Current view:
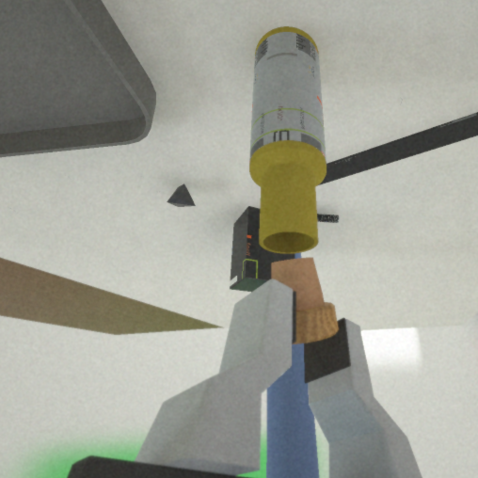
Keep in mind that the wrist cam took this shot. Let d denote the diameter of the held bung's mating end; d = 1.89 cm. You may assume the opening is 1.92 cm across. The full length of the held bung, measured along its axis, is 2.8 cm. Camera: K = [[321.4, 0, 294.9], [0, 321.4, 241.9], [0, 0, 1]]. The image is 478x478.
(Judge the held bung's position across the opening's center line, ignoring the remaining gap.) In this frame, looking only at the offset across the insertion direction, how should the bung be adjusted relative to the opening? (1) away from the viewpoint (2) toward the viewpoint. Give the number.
2

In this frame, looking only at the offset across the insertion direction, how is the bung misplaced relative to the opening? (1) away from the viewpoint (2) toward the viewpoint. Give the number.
1

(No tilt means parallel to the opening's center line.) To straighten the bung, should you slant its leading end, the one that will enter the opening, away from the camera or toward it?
away

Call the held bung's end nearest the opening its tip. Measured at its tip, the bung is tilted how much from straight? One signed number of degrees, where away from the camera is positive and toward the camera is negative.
-18°

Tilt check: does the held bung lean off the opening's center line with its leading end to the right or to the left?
left

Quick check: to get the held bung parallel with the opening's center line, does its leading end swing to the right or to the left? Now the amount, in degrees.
right, 7°
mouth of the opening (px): [288, 242]
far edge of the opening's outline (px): [289, 252]
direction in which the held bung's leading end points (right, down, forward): [-0.14, -0.99, 0.10]
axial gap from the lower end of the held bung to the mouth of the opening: 6.3 mm
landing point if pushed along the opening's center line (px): [292, 244]
